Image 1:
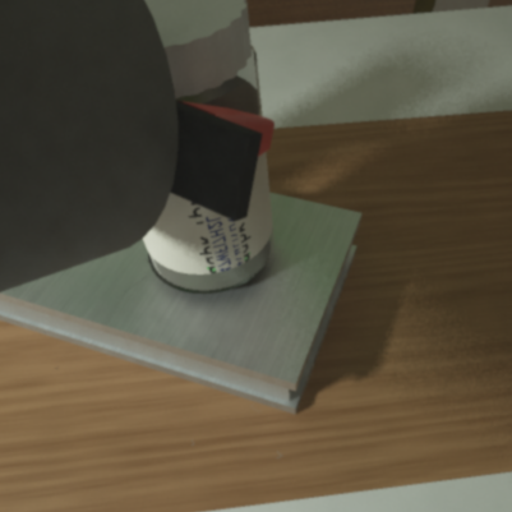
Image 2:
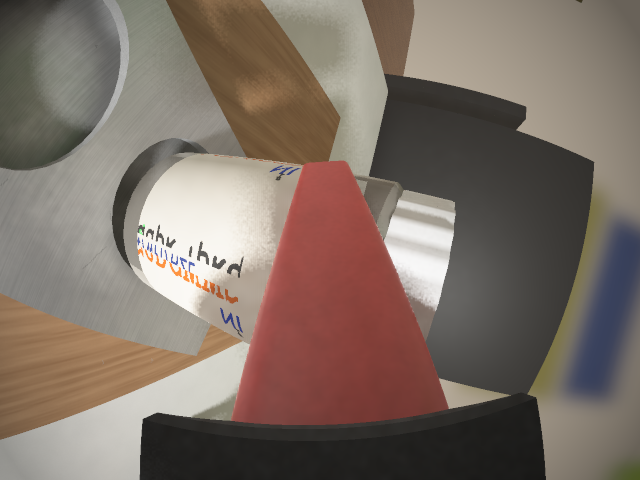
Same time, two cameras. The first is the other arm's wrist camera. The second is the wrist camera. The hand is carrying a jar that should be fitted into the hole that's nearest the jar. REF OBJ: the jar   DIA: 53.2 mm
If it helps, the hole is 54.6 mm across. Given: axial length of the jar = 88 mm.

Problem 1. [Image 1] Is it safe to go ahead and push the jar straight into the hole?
Not yet. Move the jar 2 mm left and 4 mm farther from the camera. Then push it straight in.
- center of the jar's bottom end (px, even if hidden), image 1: (213, 247)
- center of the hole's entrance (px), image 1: (209, 246)
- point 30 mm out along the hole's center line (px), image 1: (197, 190)
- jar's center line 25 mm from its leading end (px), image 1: (201, 199)
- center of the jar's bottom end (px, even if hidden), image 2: (181, 223)
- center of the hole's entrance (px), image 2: (174, 210)
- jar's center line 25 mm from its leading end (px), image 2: (229, 239)
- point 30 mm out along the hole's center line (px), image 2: (233, 230)
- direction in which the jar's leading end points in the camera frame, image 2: [-0.91, -0.24, 0.35]
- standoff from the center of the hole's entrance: 3 mm
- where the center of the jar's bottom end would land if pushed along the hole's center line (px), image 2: (176, 221)
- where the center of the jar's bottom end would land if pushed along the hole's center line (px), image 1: (214, 252)
